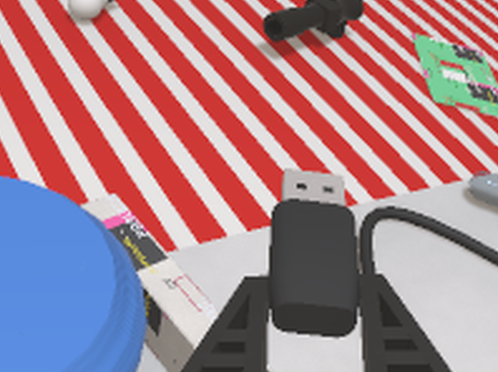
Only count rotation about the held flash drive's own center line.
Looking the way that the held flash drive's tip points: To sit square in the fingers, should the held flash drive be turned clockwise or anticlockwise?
Anticlockwise
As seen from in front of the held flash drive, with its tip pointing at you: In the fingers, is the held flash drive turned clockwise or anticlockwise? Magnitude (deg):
Anticlockwise, 10°
